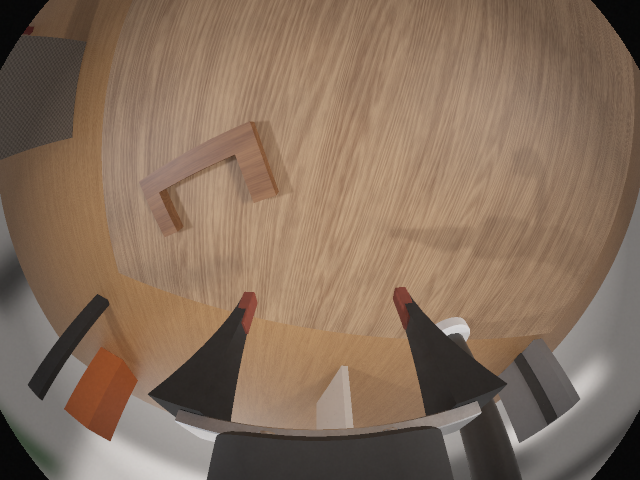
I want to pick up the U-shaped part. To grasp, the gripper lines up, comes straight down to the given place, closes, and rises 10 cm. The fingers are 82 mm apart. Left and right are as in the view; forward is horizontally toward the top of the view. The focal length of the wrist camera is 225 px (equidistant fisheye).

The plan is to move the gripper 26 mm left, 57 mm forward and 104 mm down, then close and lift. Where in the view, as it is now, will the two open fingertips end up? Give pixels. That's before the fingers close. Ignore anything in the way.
(251, 171) and (340, 166)

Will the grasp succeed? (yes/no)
no
